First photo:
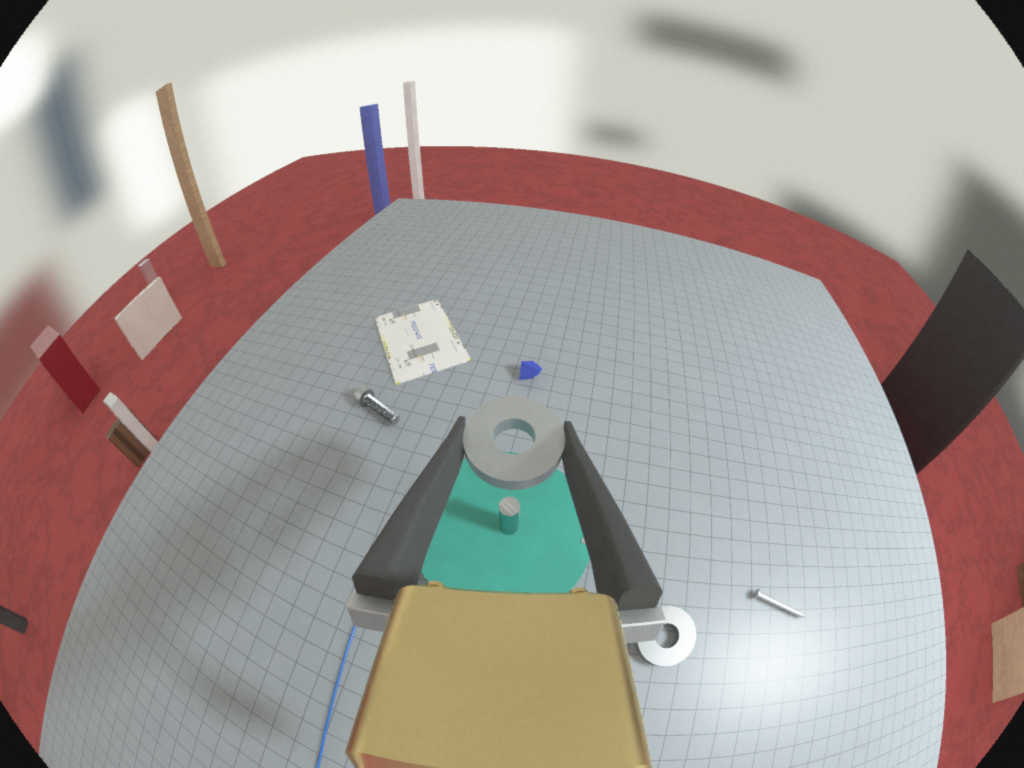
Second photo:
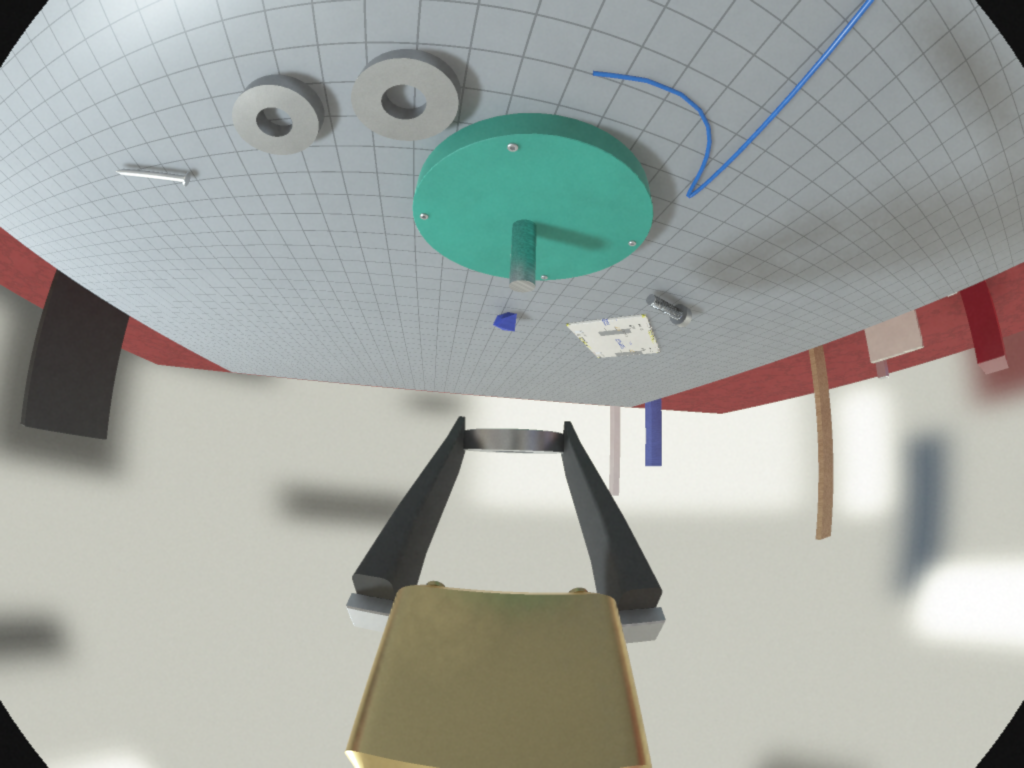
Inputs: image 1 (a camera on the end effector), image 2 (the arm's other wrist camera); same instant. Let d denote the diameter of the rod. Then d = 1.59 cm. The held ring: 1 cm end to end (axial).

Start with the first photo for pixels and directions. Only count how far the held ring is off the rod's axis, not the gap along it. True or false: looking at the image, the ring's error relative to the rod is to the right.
True

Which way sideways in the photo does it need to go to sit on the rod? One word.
left

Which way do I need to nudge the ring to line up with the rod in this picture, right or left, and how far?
Left, 1.1 mm

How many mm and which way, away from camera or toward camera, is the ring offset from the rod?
1.8 mm toward the camera.

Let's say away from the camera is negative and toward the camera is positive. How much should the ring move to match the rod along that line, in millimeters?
-1.8 mm

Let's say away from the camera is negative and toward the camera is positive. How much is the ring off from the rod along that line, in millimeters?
+1.8 mm
